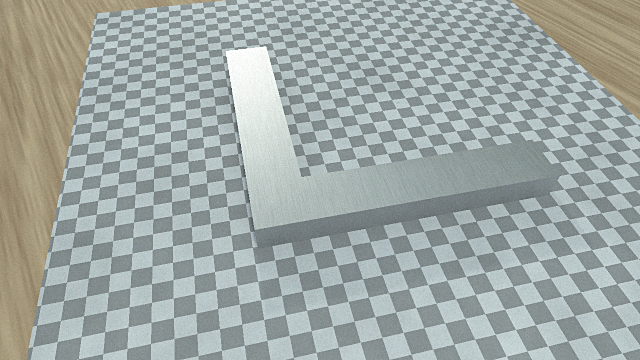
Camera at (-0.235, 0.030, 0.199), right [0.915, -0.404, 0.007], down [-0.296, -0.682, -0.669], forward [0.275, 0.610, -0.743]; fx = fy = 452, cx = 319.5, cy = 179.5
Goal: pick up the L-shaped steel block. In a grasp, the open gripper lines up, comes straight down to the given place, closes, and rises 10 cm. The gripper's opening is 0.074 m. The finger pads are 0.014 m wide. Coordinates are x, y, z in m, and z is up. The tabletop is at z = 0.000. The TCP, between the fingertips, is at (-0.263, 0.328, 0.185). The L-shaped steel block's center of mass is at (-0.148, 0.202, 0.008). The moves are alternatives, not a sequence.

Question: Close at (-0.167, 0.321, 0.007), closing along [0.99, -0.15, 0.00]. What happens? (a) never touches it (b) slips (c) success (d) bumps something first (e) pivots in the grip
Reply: e

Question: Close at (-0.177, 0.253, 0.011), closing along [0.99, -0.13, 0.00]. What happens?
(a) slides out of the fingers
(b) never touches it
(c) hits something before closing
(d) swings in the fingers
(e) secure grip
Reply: d
